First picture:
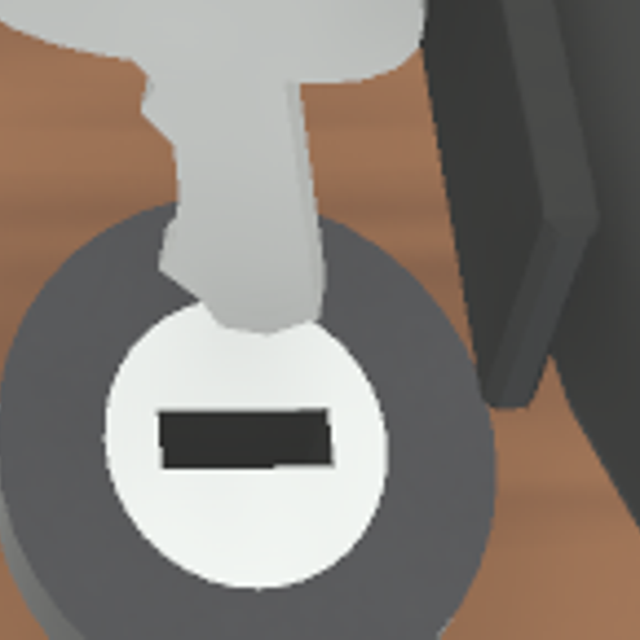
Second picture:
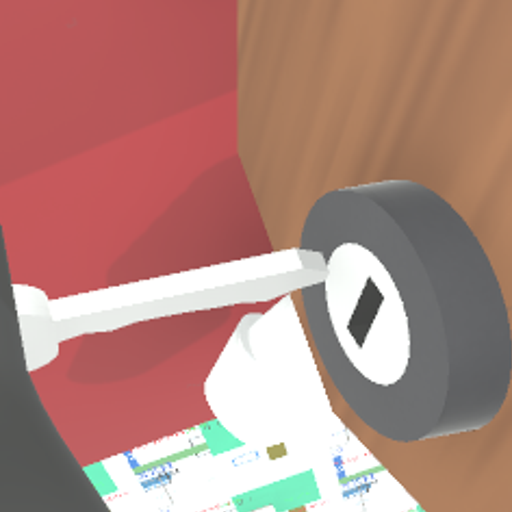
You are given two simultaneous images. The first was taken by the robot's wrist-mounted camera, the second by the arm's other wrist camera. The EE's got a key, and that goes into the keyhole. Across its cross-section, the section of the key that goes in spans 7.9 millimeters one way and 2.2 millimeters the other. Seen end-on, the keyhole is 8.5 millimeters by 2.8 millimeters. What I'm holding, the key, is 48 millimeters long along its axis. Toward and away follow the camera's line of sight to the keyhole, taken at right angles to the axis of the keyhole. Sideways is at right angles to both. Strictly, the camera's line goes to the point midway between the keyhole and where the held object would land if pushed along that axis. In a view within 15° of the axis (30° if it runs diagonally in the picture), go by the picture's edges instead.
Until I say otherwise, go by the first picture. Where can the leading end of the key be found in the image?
(247,310)
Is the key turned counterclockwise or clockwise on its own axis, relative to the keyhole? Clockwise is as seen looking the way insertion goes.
Clockwise
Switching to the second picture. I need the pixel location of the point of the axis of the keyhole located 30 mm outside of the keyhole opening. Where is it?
(66,366)
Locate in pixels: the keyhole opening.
(365,313)
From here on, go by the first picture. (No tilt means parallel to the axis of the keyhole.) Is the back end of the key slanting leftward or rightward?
It slants leftward.
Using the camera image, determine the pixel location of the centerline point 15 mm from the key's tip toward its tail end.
(221,172)
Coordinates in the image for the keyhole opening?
(245,438)
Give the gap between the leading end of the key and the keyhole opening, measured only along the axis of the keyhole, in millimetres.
1
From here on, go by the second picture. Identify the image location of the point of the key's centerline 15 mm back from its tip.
(175,298)
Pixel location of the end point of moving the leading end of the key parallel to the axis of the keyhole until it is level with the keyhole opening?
(336,264)
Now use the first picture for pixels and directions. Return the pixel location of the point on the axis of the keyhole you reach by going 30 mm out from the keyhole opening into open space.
(327,207)
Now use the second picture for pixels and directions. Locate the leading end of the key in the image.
(323,266)
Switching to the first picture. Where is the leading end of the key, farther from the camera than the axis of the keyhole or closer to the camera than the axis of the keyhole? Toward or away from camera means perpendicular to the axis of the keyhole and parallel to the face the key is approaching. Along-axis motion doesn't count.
Farther
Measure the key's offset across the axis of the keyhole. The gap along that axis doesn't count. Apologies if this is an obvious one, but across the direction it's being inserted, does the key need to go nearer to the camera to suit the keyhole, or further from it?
nearer
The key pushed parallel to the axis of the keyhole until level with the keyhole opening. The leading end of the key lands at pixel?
(244,319)
